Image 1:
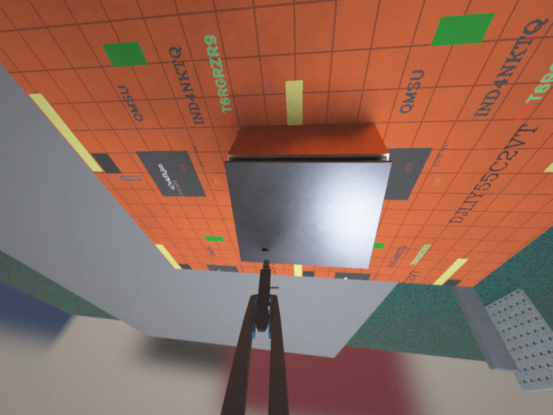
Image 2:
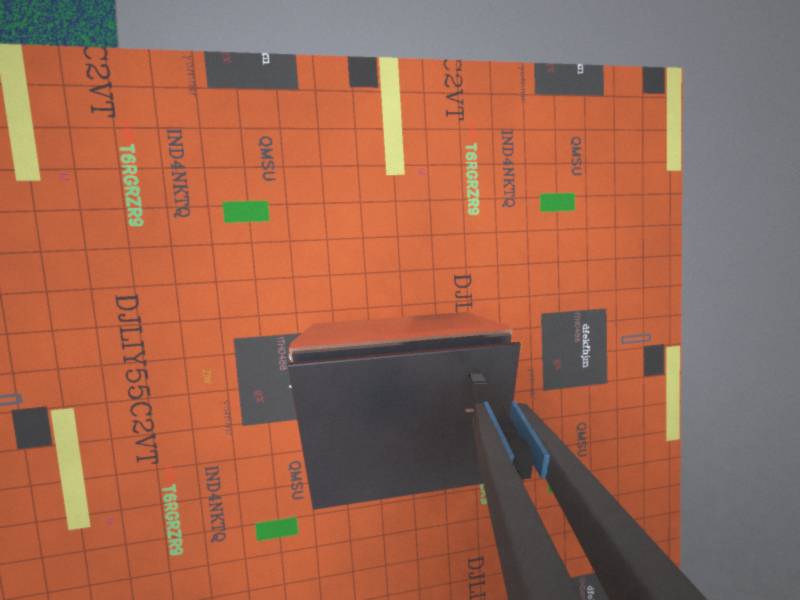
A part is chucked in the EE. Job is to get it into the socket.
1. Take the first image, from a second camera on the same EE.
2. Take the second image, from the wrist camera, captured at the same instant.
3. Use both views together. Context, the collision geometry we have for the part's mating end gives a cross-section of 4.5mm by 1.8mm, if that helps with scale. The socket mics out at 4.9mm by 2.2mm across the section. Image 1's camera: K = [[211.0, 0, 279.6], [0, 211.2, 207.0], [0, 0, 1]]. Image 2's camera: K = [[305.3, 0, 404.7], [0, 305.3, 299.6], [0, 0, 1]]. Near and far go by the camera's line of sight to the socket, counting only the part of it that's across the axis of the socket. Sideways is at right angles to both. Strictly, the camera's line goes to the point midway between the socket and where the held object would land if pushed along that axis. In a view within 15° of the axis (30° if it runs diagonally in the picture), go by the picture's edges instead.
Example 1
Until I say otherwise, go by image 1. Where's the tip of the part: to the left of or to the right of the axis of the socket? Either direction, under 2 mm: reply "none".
right
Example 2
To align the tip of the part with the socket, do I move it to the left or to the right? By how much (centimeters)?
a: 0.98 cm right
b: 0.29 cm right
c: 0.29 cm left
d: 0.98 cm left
c
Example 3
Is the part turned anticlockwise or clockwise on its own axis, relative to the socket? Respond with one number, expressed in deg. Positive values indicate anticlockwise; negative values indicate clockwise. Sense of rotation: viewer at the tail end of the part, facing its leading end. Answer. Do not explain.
-2.4
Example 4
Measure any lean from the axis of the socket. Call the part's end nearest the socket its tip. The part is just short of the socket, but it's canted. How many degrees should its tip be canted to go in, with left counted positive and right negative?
-7.4°
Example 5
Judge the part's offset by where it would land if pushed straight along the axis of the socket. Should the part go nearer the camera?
Yes
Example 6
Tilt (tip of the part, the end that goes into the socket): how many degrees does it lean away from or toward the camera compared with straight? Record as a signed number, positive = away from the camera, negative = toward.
-2.3°
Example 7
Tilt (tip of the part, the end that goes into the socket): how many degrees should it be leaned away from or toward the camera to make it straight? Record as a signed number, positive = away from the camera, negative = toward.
2.3°
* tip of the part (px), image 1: (266, 260)
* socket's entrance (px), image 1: (264, 249)
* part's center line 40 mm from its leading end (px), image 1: (262, 322)
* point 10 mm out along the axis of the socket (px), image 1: (261, 260)
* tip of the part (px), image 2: (475, 375)
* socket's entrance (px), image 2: (474, 376)
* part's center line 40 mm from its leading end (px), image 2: (518, 461)
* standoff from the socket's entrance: 0.58 cm
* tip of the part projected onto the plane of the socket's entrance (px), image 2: (470, 367)
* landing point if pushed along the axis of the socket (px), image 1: (267, 254)
